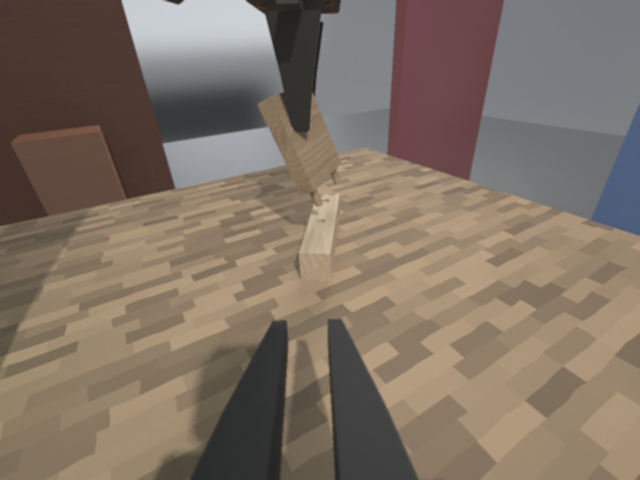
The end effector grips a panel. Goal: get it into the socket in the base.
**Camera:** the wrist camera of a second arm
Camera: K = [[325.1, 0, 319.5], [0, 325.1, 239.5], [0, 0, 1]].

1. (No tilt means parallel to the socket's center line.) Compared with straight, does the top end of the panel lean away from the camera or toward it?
away
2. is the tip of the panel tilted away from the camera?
no
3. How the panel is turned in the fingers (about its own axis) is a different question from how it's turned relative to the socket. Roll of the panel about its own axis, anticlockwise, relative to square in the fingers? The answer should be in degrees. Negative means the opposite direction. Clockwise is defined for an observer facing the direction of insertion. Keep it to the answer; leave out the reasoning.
-23
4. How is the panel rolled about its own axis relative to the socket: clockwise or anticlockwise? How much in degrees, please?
clockwise, 19 degrees
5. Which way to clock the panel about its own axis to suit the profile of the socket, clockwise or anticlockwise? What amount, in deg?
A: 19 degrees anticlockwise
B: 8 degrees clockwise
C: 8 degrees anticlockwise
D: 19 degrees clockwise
A
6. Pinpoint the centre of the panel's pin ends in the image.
(329, 193)
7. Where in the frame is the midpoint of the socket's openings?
(323, 210)
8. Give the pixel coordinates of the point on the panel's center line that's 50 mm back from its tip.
(303, 135)
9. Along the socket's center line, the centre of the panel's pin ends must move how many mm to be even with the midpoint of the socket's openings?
14 mm
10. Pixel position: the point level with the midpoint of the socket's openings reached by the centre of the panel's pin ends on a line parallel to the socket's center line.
(329, 209)
